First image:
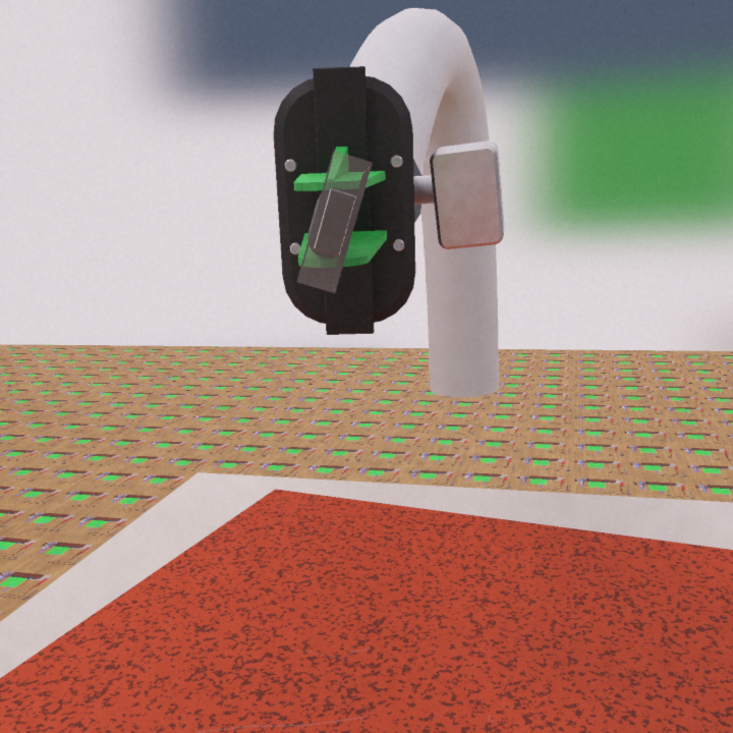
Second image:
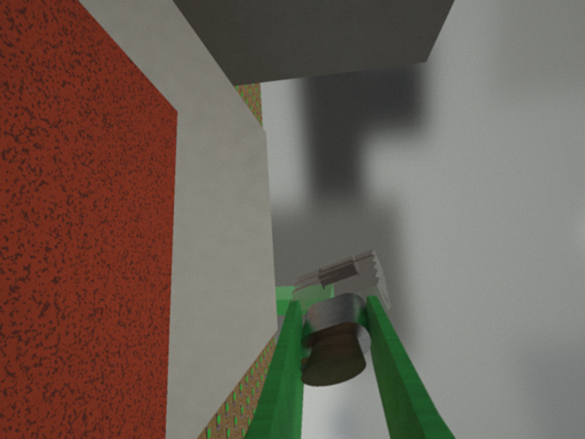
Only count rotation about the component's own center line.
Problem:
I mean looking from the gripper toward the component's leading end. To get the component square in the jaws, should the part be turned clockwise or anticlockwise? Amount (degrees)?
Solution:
clockwise, 19 degrees
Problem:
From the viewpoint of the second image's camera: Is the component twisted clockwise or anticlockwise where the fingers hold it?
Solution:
anticlockwise
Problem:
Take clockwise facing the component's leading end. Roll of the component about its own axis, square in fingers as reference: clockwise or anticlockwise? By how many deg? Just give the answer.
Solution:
clockwise, 19 degrees
